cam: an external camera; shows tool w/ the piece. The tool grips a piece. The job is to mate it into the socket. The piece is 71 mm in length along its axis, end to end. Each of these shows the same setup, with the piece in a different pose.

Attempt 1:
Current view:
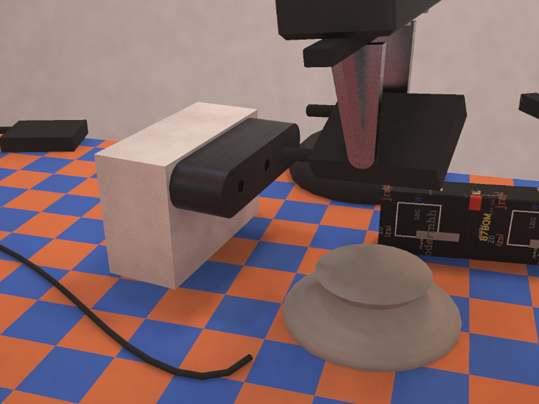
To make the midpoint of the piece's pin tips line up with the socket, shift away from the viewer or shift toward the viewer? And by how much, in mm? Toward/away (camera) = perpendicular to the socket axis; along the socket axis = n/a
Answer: 3.5 mm away
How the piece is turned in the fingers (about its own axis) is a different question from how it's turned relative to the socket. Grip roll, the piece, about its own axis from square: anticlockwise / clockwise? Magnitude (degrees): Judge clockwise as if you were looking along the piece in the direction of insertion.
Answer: 27° anticlockwise
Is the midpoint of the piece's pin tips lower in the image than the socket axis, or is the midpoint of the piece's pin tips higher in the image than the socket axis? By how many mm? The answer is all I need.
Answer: 22.9 mm higher
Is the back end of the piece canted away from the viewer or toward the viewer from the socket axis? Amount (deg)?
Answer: 8° toward

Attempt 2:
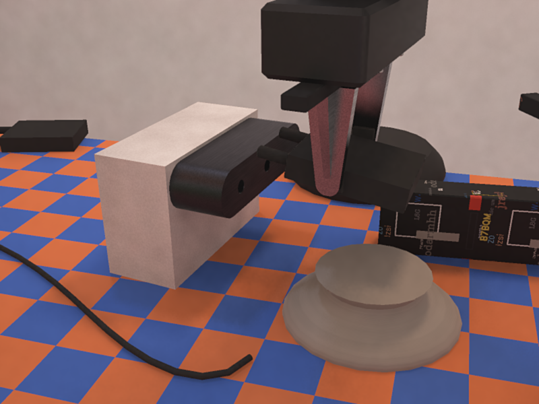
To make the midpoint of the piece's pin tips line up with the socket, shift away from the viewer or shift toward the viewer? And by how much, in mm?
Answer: 4.8 mm toward
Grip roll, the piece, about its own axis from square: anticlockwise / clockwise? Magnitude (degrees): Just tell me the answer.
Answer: 0°
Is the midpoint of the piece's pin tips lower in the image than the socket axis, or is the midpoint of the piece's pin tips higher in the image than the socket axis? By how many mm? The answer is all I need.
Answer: 17.2 mm higher
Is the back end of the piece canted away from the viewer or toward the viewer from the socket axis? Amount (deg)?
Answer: 6° away
